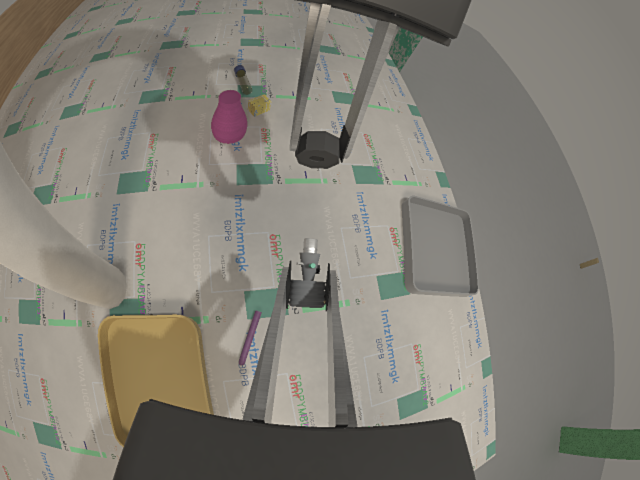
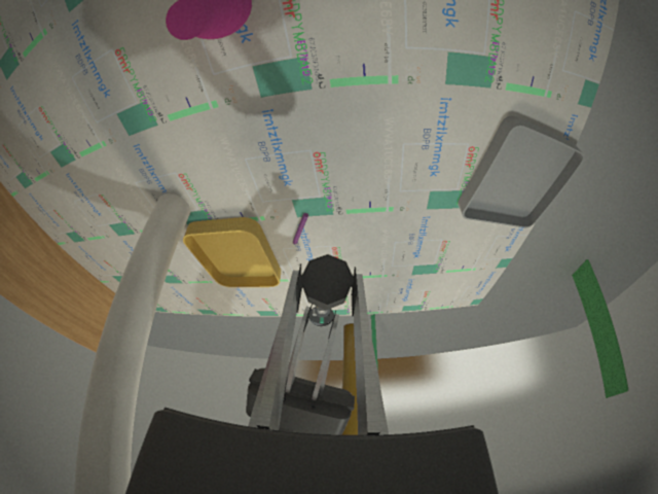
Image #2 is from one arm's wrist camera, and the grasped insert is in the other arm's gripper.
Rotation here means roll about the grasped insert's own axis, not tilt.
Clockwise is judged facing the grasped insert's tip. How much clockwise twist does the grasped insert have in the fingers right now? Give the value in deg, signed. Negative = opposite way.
-14

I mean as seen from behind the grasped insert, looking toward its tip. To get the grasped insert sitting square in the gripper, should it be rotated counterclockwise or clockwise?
counterclockwise
